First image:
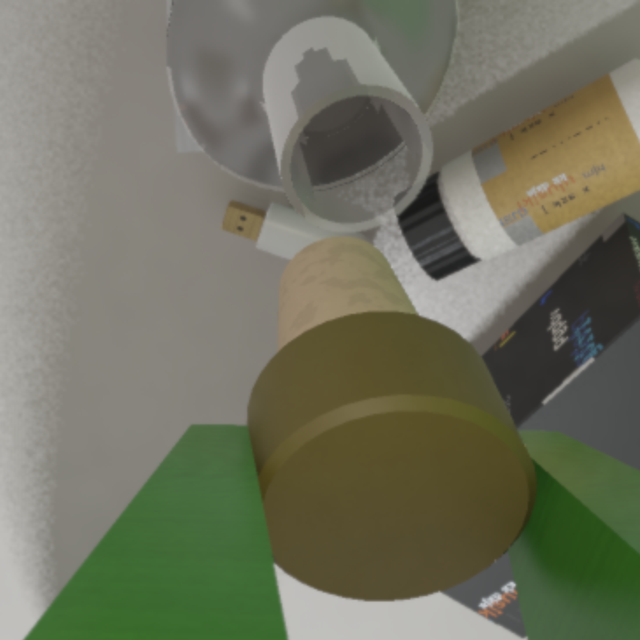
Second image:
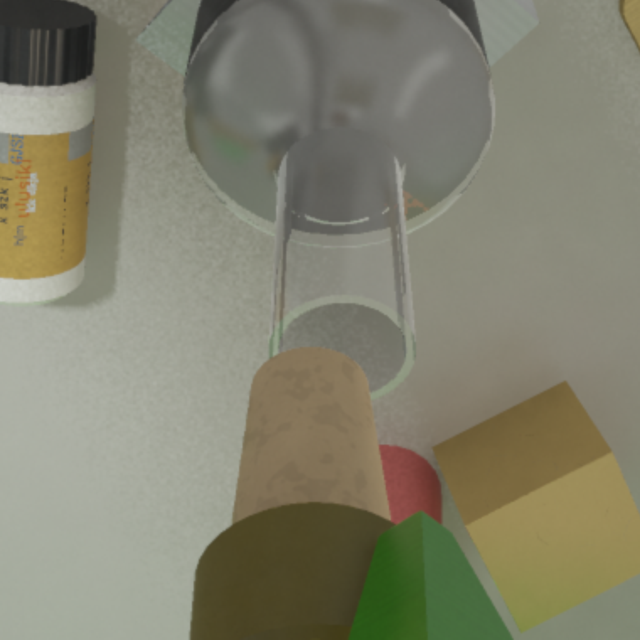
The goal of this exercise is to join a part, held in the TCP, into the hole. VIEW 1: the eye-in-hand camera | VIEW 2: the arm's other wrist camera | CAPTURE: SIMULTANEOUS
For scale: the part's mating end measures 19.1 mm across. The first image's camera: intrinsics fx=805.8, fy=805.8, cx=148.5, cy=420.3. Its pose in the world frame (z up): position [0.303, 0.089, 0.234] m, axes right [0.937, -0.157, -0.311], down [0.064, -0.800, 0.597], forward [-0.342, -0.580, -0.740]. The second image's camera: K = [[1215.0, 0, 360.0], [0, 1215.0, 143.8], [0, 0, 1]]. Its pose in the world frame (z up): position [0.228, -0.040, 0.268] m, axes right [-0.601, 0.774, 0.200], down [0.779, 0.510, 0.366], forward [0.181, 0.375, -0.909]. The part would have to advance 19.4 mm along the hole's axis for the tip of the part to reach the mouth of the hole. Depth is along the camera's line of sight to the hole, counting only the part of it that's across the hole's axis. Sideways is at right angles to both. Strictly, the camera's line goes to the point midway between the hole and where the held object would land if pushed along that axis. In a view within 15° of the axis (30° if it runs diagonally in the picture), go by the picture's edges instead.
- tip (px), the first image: (335, 288)
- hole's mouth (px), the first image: (355, 162)
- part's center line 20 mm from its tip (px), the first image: (354, 365)
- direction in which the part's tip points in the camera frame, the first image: [0.07, -0.60, 0.80]
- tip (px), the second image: (309, 390)
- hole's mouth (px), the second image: (342, 351)
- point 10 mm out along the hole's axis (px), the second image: (343, 398)
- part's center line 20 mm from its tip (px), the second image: (311, 508)
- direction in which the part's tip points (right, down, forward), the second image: [-0.04, -0.55, 0.84]
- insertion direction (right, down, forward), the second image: [-0.02, -0.55, 0.84]
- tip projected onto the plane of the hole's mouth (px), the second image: (311, 297)
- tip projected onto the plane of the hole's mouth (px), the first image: (319, 231)
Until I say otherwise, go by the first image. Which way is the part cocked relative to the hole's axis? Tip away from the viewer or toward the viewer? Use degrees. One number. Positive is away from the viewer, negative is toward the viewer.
1
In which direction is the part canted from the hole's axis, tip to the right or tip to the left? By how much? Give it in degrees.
right, 1°
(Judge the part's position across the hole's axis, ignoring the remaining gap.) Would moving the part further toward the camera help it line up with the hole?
Yes
